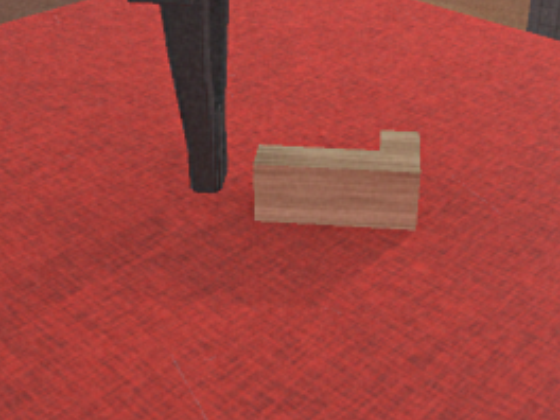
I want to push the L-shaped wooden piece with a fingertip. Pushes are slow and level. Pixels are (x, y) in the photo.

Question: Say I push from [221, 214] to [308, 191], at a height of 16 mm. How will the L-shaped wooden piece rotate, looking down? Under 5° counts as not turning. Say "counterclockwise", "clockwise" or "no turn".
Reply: clockwise
